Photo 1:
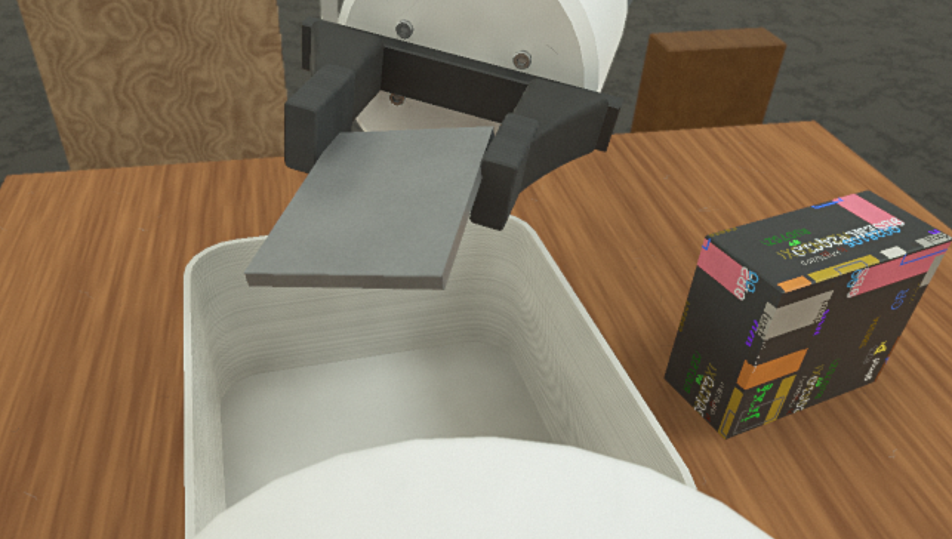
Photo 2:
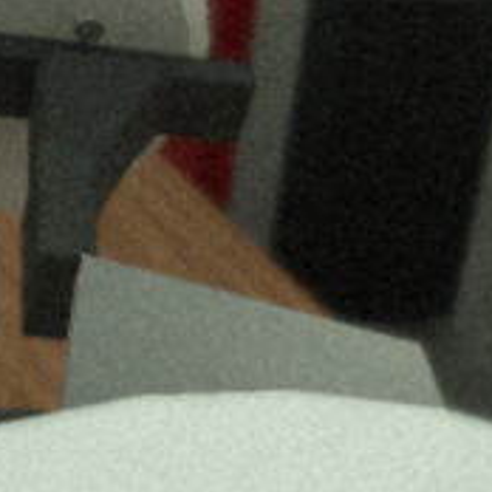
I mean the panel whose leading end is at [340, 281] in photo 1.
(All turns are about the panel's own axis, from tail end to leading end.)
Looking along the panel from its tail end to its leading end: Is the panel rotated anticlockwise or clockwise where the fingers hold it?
clockwise
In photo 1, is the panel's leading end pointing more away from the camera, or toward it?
toward
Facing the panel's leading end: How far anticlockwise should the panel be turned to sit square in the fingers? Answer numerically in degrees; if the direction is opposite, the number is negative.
-16.3
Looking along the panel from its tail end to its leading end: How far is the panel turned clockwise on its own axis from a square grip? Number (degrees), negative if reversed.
+16.3
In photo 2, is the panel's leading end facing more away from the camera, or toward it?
away
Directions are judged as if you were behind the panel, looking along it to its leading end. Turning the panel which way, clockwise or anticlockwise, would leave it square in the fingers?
anticlockwise
